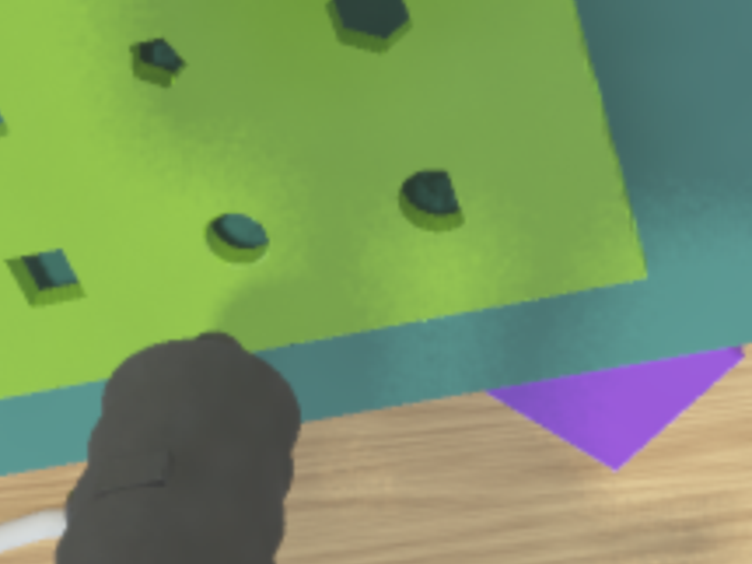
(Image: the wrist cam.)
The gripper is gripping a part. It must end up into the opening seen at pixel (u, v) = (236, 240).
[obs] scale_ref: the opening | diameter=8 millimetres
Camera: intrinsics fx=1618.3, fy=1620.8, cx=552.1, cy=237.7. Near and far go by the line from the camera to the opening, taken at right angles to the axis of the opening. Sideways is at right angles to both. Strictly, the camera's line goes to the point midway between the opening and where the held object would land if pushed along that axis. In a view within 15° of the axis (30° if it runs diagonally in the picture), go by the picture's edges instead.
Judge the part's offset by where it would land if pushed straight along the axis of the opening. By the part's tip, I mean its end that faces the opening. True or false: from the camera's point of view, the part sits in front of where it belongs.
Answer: True
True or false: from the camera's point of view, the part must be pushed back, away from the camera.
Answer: True
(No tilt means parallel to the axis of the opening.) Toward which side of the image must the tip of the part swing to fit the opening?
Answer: Right
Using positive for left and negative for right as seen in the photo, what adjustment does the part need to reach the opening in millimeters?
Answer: +2 mm
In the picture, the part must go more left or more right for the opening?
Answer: More left
